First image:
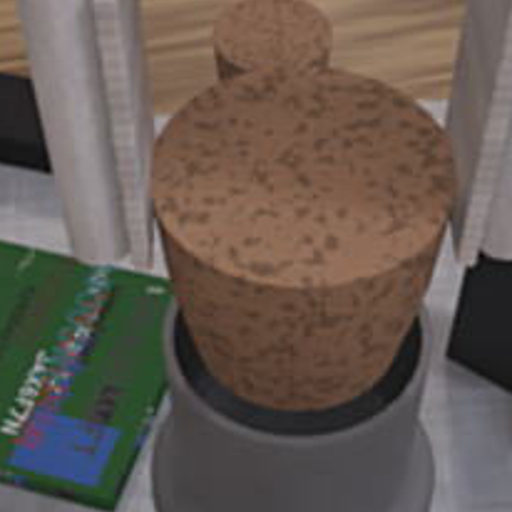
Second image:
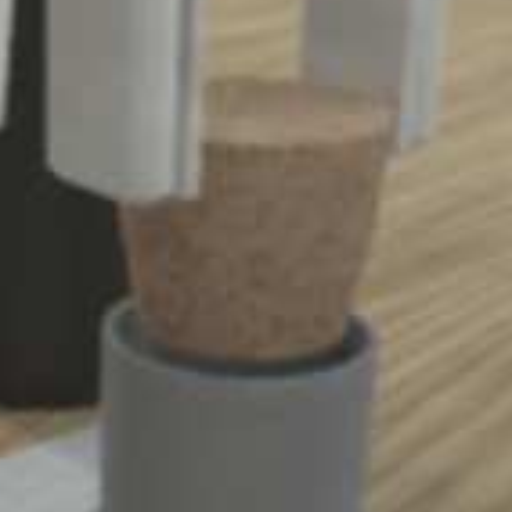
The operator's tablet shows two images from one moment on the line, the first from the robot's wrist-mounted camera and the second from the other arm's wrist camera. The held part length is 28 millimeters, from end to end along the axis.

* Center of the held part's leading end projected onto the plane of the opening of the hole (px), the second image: [241, 329]
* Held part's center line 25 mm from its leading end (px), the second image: [252, 135]
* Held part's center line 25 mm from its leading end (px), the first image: [301, 191]
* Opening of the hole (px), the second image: [241, 329]
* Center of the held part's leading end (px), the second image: [242, 319]
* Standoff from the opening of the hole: 1.4 mm
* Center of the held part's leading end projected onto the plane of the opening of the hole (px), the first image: [296, 332]
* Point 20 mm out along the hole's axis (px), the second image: [249, 183]
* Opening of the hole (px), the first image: [297, 332]

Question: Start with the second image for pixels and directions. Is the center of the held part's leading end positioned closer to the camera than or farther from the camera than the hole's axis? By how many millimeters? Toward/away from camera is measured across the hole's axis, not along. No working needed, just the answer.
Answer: Closer, 0.1 mm
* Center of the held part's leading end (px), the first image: [297, 326]
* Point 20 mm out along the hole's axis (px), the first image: [301, 229]
